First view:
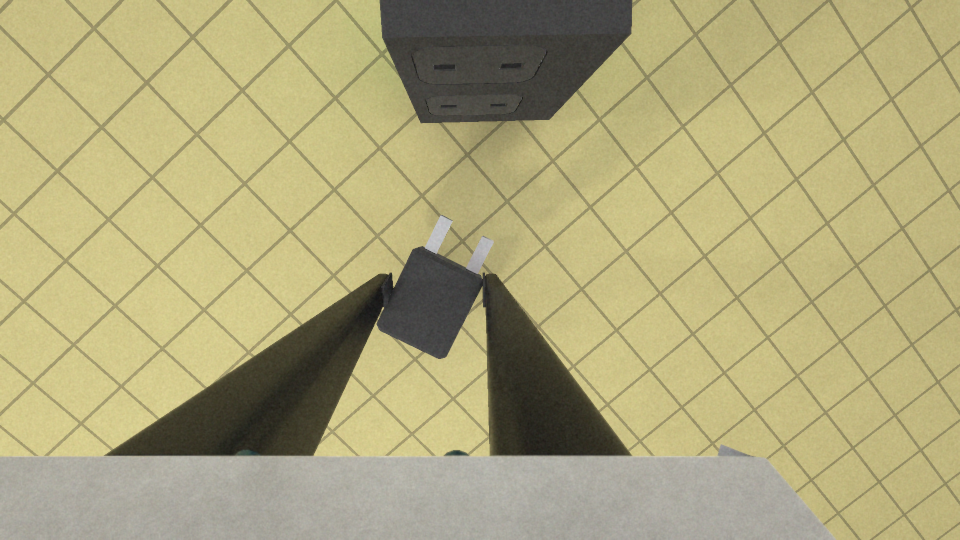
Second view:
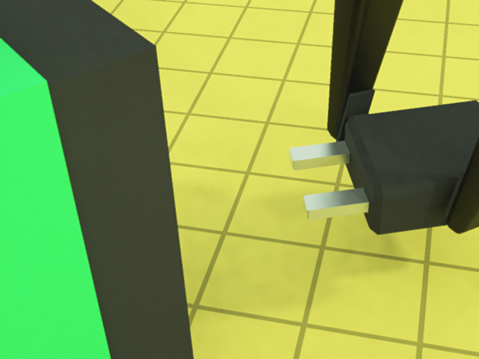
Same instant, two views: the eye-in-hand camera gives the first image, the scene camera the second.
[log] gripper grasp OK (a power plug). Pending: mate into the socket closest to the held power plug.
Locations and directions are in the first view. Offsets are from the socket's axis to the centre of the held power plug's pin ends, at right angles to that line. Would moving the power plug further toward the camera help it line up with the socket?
Yes
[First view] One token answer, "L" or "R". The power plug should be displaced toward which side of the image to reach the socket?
R
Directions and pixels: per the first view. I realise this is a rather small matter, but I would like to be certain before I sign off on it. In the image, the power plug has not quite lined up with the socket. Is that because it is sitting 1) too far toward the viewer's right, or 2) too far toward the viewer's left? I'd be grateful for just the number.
2
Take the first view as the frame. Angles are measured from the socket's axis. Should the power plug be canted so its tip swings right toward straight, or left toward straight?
Left
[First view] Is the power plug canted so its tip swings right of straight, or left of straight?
Right
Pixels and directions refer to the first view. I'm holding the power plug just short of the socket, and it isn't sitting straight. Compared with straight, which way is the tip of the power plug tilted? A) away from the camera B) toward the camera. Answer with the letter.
A
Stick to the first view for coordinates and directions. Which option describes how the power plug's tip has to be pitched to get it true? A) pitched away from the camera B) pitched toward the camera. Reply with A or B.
B
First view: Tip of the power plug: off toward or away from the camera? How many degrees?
Away, 3°
